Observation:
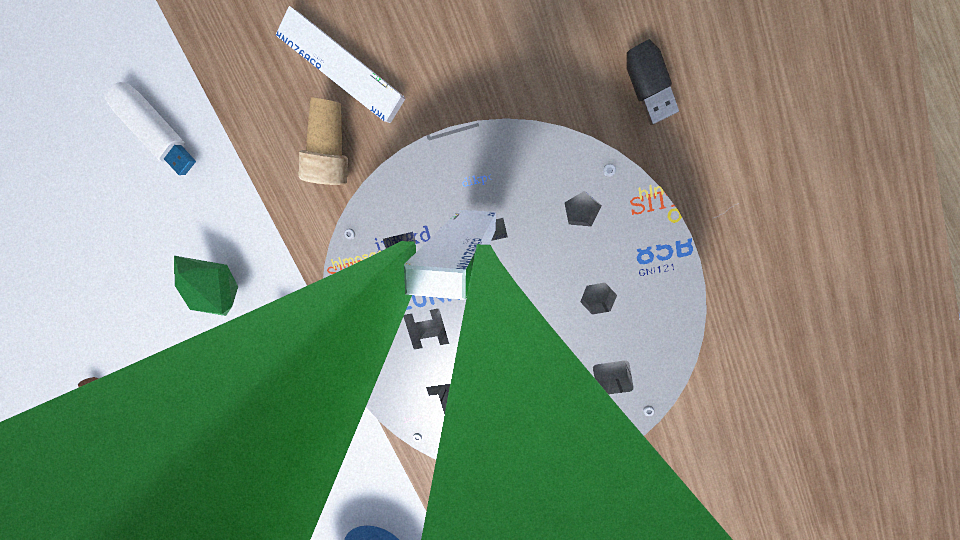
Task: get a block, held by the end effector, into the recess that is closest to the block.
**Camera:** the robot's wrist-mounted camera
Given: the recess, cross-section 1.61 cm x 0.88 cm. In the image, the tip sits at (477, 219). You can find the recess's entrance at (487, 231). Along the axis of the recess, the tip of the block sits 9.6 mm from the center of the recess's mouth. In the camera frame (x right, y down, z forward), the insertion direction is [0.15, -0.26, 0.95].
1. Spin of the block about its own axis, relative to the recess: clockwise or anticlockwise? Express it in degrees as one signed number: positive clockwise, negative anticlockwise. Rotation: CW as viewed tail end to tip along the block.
16
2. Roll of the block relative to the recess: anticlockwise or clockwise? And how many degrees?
Clockwise, 16 deg
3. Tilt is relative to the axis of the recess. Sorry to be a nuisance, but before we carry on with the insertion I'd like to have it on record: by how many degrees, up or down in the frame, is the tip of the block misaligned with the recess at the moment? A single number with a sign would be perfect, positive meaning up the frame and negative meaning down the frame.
+5°
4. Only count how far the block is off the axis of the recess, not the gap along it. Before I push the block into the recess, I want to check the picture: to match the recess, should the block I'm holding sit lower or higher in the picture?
lower
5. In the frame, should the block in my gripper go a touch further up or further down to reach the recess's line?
down
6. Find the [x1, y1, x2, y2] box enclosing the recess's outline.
[467, 217, 507, 245]
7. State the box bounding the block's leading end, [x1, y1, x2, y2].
[461, 211, 494, 228]
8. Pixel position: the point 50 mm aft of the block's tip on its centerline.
(450, 259)
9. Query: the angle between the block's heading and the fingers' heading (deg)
7 deg
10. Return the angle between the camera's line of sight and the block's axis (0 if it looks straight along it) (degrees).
16 deg
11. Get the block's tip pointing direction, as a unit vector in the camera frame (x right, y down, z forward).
[0.15, -0.35, 0.93]
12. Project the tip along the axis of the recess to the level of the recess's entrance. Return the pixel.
(481, 216)
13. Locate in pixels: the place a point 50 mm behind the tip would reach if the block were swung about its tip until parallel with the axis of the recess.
(450, 243)
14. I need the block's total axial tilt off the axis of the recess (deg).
5 deg
